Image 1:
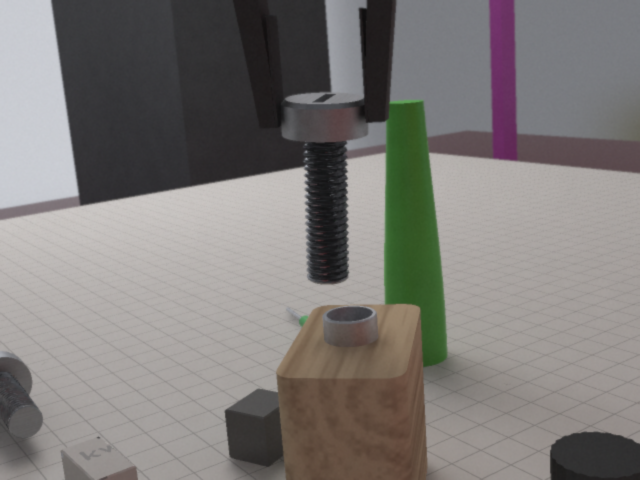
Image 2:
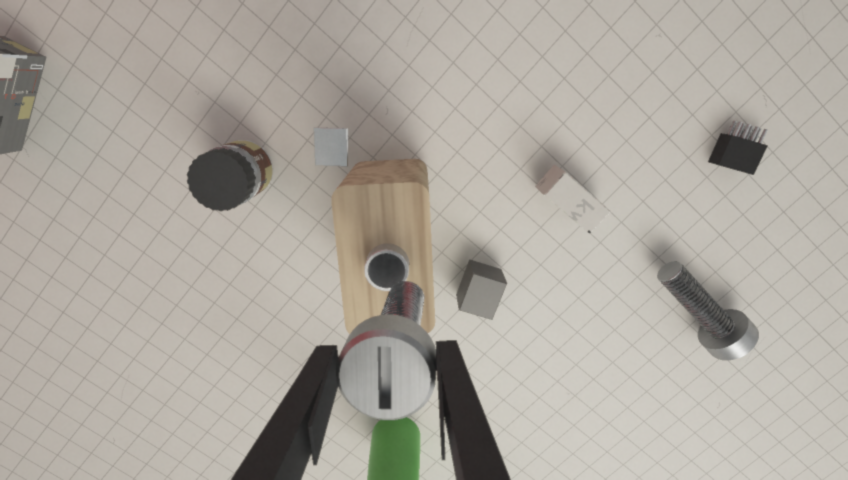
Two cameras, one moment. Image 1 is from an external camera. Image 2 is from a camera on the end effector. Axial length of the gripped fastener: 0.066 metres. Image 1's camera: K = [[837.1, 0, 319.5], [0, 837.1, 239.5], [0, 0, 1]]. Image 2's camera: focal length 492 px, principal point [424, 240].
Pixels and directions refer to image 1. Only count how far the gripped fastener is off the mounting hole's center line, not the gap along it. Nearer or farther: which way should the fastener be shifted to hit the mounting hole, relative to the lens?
Nearer
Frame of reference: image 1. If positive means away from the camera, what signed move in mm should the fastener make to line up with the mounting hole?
-10 mm
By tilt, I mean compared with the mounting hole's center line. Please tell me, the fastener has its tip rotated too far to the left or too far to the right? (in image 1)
Too far to the left.
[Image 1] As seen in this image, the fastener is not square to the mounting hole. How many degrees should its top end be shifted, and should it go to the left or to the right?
2.9 degrees, to the left
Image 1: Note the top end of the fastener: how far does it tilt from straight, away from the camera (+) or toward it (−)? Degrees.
-4.3°
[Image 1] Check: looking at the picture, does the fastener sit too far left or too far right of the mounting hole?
Too far left
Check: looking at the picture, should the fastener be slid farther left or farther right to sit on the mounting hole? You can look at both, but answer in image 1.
Farther right
